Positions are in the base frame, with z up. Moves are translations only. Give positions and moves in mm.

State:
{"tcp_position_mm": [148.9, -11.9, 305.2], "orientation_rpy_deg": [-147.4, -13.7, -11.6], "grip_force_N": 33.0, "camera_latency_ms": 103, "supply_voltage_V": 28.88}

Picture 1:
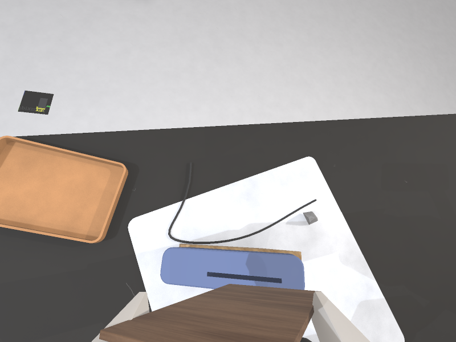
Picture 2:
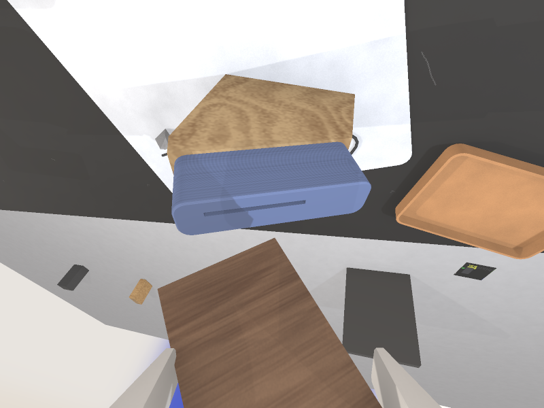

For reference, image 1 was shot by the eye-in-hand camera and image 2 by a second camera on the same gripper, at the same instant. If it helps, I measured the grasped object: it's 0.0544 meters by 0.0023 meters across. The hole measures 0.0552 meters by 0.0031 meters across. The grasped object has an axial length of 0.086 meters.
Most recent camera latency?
103 ms
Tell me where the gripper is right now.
[148.9, -11.9, 305.2]
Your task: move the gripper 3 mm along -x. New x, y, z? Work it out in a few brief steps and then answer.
Now at [148.9, -11.9, 305.2]
Move by [-3.0, 0.0, 0.0]
x: 148.9 - 3.0 = 145.9
y: -11.9 + 0.0 = -11.9
z: 305.2 + 0.0 = 305.2
Final answer: [145.9, -11.9, 305.2]
